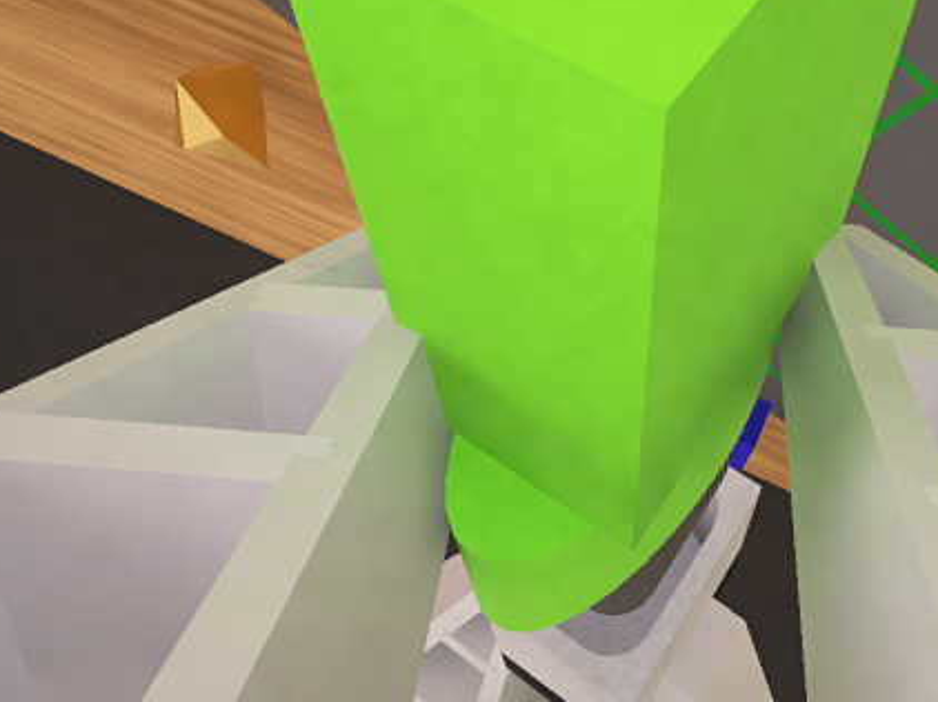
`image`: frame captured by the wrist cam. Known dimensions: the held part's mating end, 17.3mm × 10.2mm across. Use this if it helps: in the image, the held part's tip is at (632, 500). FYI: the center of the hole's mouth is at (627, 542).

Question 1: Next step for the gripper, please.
It's lined up and straight, so slide it straight in.
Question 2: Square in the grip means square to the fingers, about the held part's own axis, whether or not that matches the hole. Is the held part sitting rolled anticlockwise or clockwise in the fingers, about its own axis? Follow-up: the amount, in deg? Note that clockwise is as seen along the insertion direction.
Clockwise, 30 degrees
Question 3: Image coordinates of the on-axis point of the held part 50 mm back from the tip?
(663, 48)
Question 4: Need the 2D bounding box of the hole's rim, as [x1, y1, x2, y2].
[532, 443, 718, 654]
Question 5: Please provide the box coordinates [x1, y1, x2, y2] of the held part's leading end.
[537, 403, 723, 610]
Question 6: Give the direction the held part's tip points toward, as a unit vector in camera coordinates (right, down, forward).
[0.00, 0.61, 0.79]
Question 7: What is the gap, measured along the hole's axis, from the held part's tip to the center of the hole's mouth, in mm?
9.9 mm
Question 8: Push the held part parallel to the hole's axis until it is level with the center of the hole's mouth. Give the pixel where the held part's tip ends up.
(629, 541)
